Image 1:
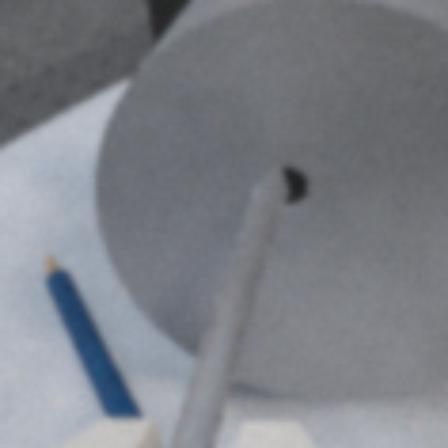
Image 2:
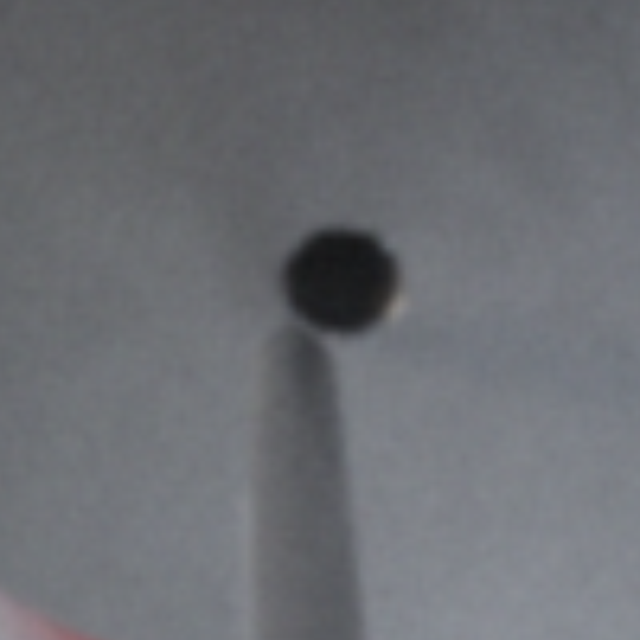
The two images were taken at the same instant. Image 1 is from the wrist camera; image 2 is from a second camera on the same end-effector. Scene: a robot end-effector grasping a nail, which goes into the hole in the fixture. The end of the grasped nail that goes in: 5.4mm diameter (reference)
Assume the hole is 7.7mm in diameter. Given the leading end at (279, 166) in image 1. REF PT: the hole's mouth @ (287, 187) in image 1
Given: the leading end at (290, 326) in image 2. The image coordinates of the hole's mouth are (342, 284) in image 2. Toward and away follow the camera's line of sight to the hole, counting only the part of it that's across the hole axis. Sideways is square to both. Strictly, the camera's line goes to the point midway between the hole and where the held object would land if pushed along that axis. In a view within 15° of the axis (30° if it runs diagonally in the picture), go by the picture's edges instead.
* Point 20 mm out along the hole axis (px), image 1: (268, 249)
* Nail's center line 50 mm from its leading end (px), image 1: (221, 349)
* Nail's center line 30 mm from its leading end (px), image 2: (301, 534)
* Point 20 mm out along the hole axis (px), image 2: (358, 401)
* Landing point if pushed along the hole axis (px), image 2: (290, 325)
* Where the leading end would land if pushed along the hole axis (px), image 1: (280, 165)
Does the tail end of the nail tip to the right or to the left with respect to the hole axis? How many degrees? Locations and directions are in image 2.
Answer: 0.0 degrees
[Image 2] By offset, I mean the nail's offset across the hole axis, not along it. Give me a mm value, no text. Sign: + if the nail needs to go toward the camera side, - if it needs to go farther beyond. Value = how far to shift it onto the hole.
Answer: 2.7
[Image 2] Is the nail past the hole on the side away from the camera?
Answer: Yes
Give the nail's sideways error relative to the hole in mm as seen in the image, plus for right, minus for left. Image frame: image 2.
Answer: -3.7 mm
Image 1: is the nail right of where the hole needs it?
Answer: no
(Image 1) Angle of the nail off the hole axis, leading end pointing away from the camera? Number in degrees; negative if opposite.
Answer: 0.0
